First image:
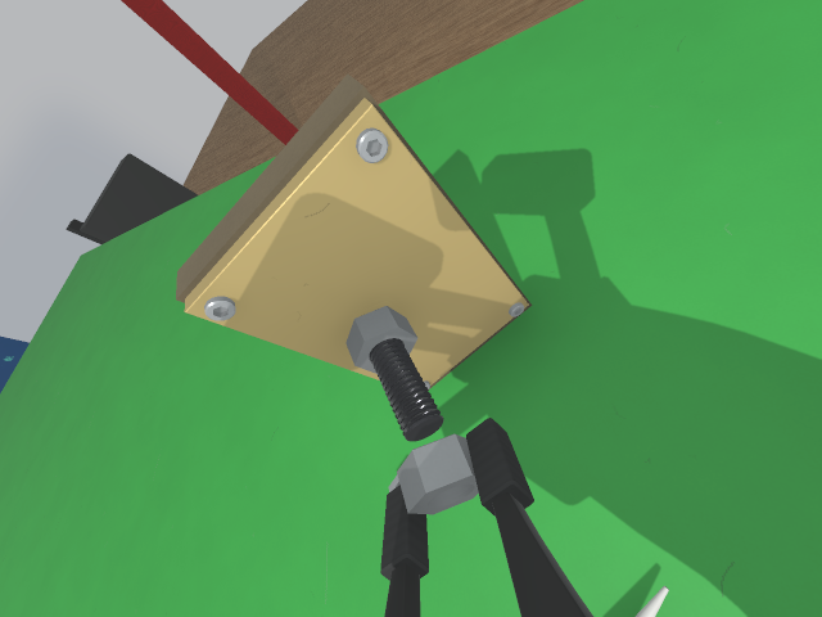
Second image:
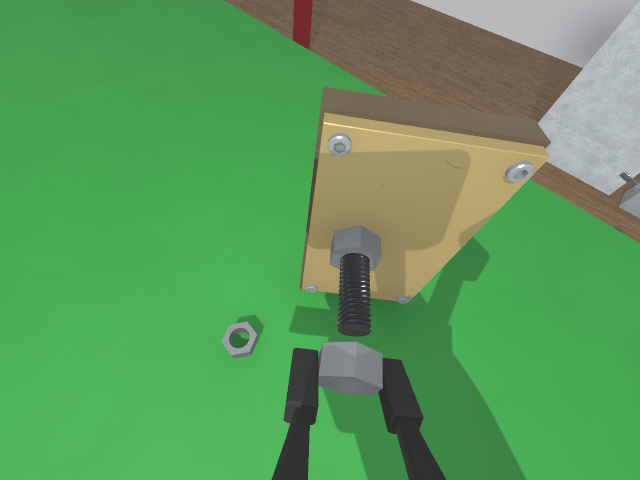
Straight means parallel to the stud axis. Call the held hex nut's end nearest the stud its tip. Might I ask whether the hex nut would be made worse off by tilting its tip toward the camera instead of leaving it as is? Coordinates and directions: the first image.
No
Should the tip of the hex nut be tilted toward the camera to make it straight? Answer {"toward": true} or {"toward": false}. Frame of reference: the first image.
{"toward": true}
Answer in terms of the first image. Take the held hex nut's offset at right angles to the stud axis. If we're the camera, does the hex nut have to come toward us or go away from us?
toward us
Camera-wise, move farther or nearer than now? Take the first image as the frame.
Nearer
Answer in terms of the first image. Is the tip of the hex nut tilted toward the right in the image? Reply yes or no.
yes
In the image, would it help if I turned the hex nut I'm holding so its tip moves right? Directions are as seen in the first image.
No
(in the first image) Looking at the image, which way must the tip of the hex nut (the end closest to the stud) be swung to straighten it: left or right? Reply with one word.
left
